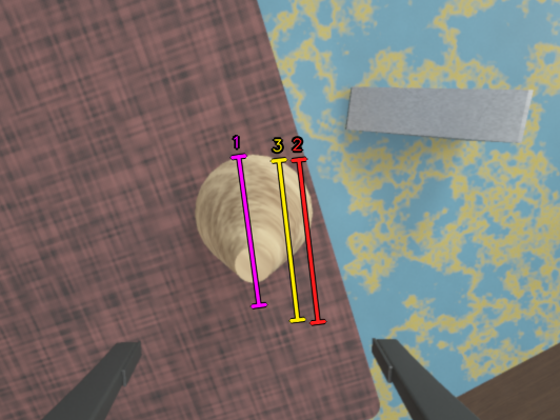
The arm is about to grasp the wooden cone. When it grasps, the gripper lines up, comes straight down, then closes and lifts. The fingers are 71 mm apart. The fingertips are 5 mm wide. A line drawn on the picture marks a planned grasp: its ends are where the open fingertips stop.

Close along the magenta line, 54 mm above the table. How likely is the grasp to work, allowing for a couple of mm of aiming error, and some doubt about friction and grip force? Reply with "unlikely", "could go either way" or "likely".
likely
